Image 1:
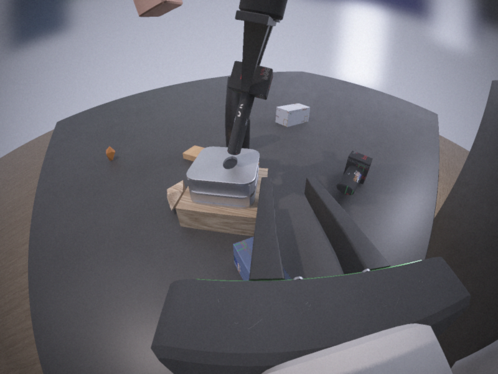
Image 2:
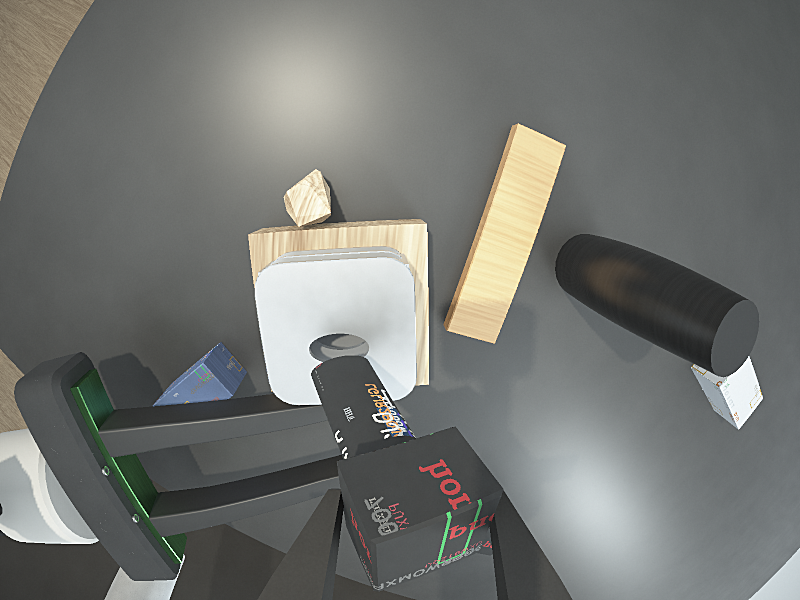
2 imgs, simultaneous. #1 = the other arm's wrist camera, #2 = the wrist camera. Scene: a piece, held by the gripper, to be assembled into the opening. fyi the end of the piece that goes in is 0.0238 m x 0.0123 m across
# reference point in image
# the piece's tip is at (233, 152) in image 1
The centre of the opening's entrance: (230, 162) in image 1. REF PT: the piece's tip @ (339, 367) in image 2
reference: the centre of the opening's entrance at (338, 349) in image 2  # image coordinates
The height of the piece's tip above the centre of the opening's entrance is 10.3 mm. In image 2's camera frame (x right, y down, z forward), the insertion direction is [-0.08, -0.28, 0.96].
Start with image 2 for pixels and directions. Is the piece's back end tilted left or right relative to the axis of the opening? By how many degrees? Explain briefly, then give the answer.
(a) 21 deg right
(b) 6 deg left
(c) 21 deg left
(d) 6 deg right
Leading end at (339, 367)
50 mm back along its center line: (387, 461)
If it were straight, that would be at (328, 446)
The difference has a component of 61.9 px right
At about 3.47 px/mm, that's 61.9 / 3.47 = 17.8 mm
Its back end leans asin(17.8 / 50) = 21° that way, so its leading end points left
=> a
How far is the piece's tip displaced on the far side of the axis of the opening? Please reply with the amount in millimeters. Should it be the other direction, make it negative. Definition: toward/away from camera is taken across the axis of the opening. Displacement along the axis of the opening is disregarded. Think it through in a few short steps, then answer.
Image 2: leading end at (339, 367), opening at (338, 349)
Image 1: leading end at (233, 152), opening at (230, 162)
Let g be the gap along the axis, d the offset away from image 2's camera, and s the offset to the right in image 2
s ≈ 1.6 mm
In image 2 it looks 7.1 mm out along the axis: 0.41 g + 0.91 d - 0.01 s = 7.1
In image 1 it looks 8.9 mm out along the axis: 0.86 g - 0.23 d + 0.45 s = 8.9
Solving: g = 10.4 mm, d = 3.2 mm
=> 3.2
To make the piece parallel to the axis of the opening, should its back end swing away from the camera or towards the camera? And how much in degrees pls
Towards, 7 deg
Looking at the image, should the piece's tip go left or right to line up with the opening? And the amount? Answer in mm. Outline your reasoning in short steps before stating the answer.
Leading end at (339, 367), opening at (338, 349)
Gap along the axis ≈ 10.3 mm
Pushed straight in, it lands at (341, 356)
Its miss has a component of 3.8 px right
Scale that way ≈ 2.41 px/mm
Offset = 3.8 / 2.41 = 1.6 mm
=> Left, 1.6 mm
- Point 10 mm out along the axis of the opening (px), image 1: (229, 153)
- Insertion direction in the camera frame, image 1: [-0.02, 0.80, 0.60]
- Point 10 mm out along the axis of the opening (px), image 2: (337, 359)
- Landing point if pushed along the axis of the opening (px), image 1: (233, 162)
